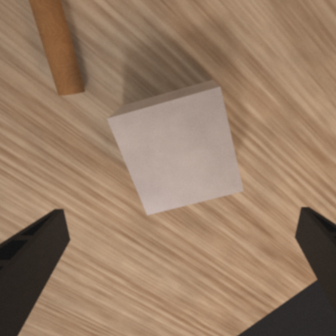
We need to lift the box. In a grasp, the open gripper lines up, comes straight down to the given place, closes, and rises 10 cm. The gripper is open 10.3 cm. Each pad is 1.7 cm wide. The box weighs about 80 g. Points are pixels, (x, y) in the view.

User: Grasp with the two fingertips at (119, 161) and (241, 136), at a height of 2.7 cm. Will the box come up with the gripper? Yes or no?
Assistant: Yes
